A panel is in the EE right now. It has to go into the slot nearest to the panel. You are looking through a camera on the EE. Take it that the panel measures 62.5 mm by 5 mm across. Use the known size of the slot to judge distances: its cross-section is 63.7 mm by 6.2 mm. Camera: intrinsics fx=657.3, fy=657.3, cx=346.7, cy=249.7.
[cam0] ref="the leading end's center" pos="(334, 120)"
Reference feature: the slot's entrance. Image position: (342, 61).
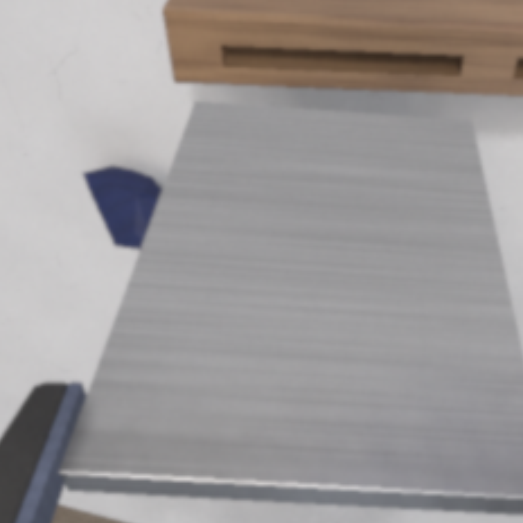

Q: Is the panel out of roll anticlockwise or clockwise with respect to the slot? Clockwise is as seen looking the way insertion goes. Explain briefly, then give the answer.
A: Across its leading end, its midline runs from (196, 110) to (470, 130)
Matched to the slot, that would run from (196, 114) to (470, 125)
So it's rolled about 2° clockwise
So: clockwise

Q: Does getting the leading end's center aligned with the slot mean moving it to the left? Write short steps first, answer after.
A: Leading end at (334, 120), slot at (342, 61)
Gap along the axis ≈ 31.7 mm
Pushed straight in, it lands at (338, 55)
Its miss has a component of 4.4 px to the left
Scale that way ≈ 3.79 px/mm
Offset = 4.4 / 3.79 = 1.2 mm
So: no

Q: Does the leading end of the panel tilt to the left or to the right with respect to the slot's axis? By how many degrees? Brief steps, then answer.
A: Leading end at (334, 120)
50 mm back along its center line: (323, 276)
If it were straight, that would be at (323, 276)
The difference has a component of 0.0 px to the left
At about 5.81 px/mm, that's 0.0 / 5.81 = 0.0 mm
Its rear end leans asin(0.0 / 50) = 0° that way
So: 0 degrees

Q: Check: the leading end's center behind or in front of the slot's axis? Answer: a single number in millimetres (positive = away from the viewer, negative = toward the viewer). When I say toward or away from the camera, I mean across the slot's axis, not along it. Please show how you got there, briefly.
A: Leading end at (334, 120), slot at (342, 61)
Gap along the axis ≈ 31.7 mm
Pushed straight in, it lands at (338, 55)
Its miss has a component of 5.8 px toward the viewer
Scale that way ≈ 3.52 px/mm
Offset = 5.8 / 3.52 = 1.6 mm
So: -1.6

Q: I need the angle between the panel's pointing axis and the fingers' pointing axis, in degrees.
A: 1

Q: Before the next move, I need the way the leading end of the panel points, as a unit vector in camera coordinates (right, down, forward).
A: [0.02, -0.68, 0.73]

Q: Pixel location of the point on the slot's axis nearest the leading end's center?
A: (338, 126)

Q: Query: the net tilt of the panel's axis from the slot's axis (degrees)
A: 0
